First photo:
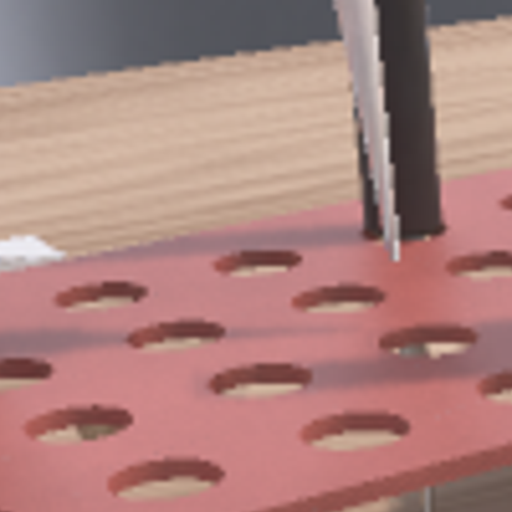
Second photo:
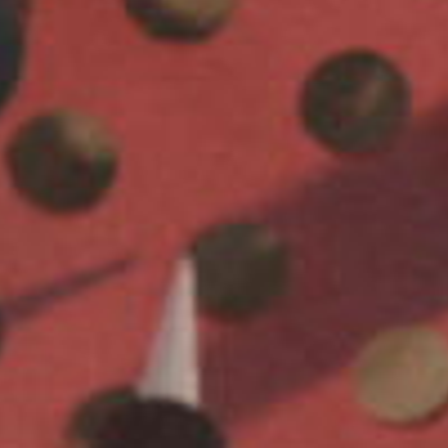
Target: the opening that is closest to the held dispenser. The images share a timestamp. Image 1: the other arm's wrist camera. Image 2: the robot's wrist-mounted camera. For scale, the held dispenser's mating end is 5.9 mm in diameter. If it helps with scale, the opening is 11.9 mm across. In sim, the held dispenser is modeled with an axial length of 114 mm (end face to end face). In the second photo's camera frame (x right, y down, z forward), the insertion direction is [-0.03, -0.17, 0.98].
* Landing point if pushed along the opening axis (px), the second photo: [180, 234]
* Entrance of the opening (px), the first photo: [428, 339]
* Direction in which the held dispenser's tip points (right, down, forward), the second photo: [0.08, -0.13, 0.99]
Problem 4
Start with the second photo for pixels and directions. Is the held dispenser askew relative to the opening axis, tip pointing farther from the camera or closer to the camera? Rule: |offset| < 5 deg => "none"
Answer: none
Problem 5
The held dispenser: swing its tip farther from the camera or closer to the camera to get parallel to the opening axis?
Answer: Closer
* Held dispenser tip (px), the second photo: [185, 263]
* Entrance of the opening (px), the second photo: [236, 273]
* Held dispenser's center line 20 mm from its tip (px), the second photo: [175, 339]
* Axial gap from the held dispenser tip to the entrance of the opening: 8 mm
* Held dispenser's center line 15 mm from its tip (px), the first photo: [374, 131]
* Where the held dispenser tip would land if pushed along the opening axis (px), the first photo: [400, 325]
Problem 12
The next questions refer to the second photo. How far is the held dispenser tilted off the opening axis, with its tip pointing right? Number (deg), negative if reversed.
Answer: 5.4
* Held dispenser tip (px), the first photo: [395, 260]
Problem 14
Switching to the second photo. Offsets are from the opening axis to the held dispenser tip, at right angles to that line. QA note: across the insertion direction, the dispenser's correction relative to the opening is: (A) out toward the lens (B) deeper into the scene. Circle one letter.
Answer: B
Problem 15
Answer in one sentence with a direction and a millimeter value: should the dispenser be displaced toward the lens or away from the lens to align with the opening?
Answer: It should be displaced 5 mm away from the lens.
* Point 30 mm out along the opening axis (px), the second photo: [268, 407]
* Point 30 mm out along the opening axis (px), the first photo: [407, 79]
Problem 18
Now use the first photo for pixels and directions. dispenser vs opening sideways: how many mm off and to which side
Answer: 3 mm, left
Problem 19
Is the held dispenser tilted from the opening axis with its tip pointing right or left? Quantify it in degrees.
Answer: 4.0 deg right
